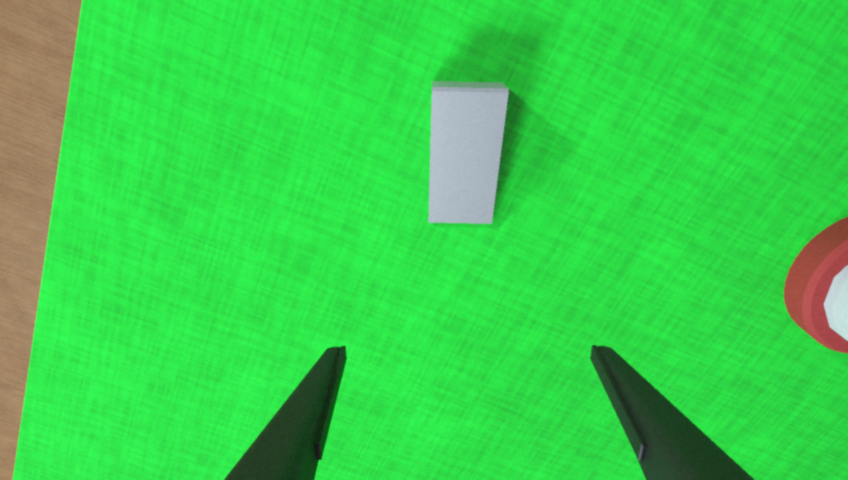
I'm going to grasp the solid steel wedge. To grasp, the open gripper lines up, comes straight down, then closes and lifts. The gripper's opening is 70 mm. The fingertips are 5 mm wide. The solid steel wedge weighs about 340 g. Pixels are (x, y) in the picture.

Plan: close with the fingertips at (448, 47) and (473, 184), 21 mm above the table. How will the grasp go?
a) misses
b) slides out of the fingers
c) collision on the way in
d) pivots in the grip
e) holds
b
